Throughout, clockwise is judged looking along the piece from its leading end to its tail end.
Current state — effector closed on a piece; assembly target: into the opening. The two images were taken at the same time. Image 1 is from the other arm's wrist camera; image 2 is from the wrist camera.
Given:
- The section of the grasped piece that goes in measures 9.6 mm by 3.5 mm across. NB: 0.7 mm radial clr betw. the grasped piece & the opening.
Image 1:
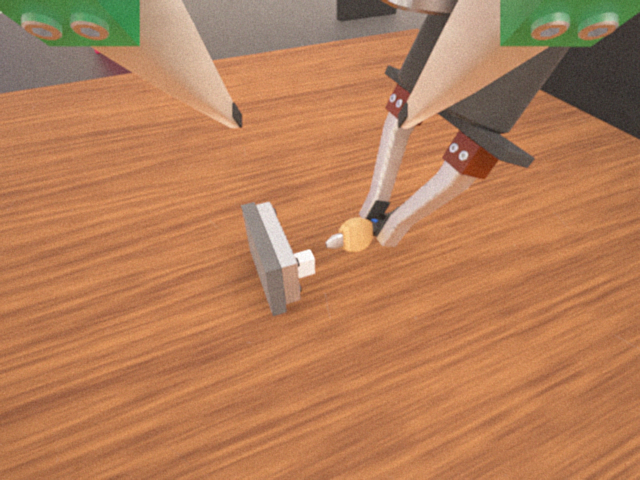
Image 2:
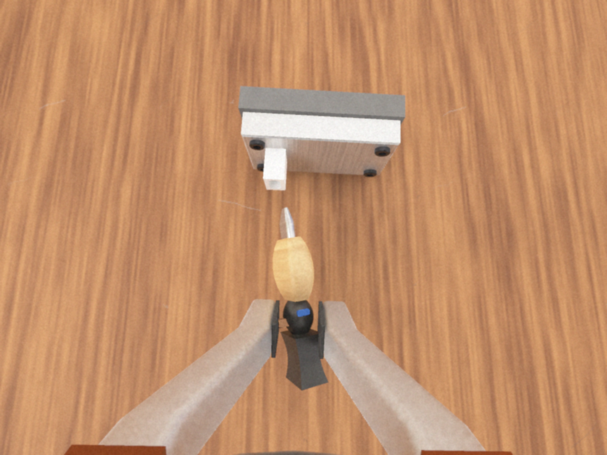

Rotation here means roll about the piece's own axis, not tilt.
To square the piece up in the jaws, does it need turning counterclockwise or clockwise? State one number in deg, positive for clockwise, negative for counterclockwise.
22
